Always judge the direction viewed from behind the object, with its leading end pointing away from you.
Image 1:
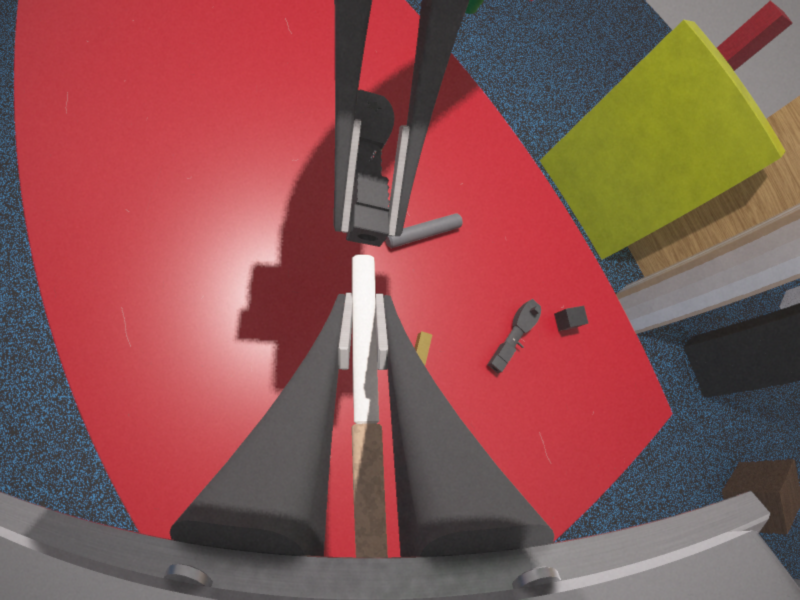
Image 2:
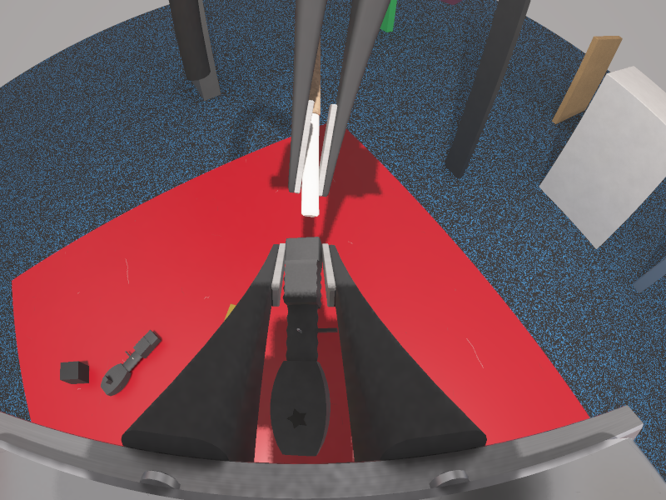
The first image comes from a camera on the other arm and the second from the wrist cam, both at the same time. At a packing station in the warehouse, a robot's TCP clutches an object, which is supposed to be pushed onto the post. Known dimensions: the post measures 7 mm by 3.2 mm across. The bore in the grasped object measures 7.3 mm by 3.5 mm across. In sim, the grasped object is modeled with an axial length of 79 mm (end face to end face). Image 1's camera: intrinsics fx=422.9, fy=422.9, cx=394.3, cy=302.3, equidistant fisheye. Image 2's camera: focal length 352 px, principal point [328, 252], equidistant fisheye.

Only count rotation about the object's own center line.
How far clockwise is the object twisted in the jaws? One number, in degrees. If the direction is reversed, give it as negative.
-11
